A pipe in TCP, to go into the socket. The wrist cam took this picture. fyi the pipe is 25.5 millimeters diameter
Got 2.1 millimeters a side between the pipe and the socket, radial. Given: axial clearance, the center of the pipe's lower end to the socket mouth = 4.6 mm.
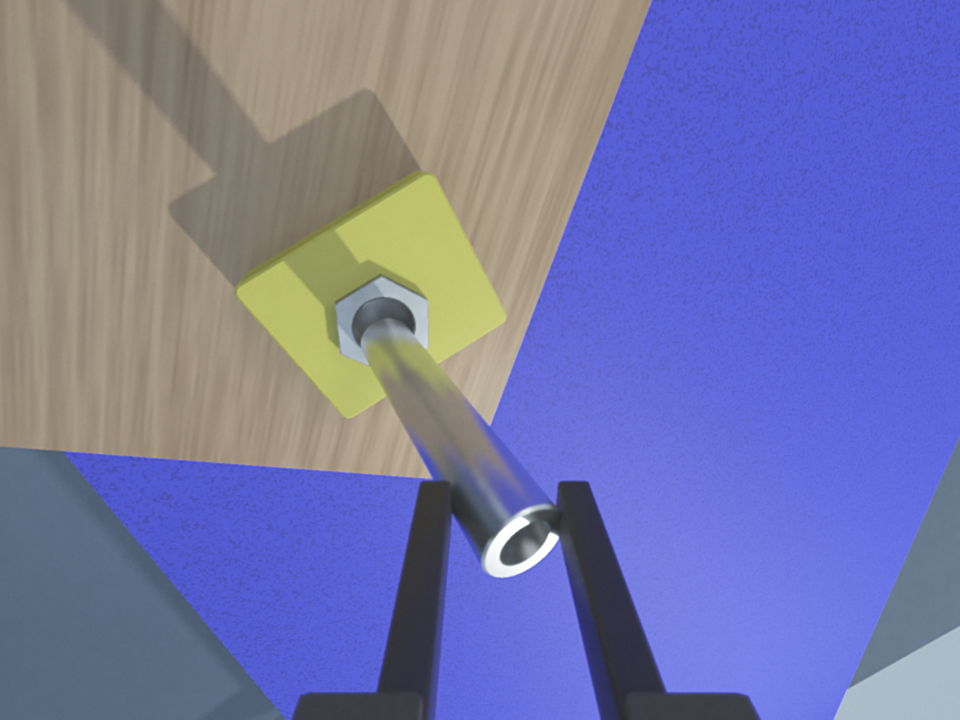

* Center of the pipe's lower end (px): (386, 342)
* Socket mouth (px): (384, 327)
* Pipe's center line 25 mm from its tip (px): (402, 365)
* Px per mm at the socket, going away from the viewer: 1.9
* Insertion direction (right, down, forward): [-0.30, -0.40, 0.87]
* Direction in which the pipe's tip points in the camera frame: [-0.46, -0.45, 0.77]
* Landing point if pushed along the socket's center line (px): (385, 339)
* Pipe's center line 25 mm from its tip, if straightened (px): (392, 362)
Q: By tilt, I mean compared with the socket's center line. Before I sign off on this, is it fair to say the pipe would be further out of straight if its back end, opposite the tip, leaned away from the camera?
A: Yes
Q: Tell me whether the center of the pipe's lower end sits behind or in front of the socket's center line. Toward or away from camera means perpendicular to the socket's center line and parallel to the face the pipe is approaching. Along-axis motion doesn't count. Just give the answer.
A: Behind
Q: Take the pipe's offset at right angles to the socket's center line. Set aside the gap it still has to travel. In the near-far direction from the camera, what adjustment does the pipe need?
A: Move it nearer the camera.
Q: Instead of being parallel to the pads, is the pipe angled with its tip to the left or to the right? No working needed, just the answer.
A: Left
